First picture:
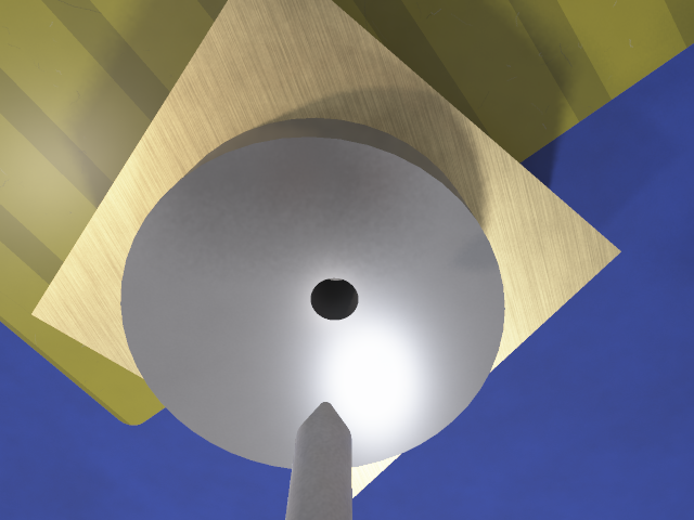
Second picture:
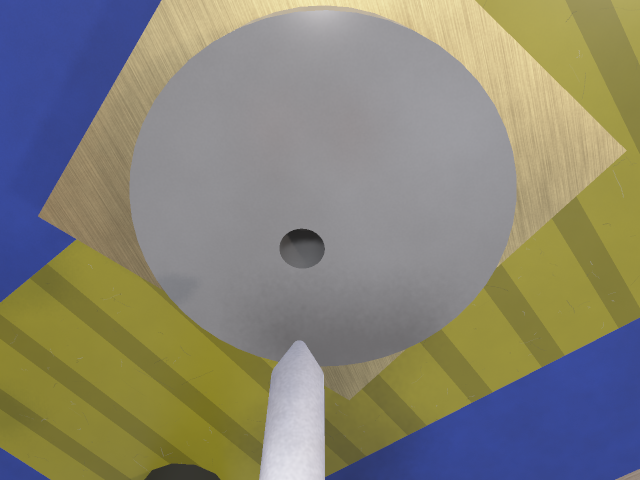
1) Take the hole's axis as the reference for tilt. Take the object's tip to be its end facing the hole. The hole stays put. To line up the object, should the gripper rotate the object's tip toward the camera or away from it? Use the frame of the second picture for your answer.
Rotate the tip 2° away from the camera.
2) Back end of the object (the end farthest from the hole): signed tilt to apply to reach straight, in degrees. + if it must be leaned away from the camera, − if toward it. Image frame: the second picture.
-2°
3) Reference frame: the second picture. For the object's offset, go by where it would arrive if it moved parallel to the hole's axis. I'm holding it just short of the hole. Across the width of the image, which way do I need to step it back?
To the left.
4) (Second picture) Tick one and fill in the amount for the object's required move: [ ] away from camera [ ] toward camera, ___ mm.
Away from camera, 1.1 mm
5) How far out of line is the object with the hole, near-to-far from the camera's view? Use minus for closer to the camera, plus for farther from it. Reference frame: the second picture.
-1.1 mm
